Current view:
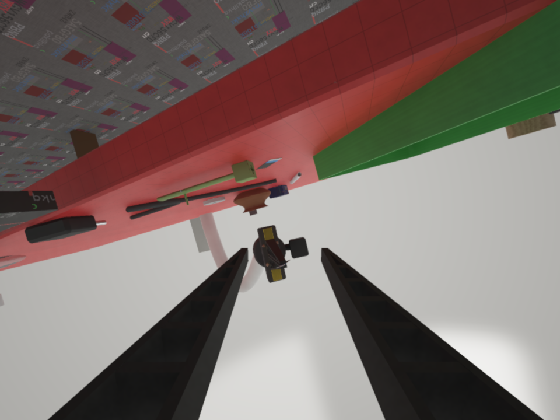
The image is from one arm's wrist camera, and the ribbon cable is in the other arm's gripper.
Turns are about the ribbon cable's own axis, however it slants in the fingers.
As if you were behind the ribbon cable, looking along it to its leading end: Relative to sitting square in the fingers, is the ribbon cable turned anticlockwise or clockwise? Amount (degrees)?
12.2° clockwise
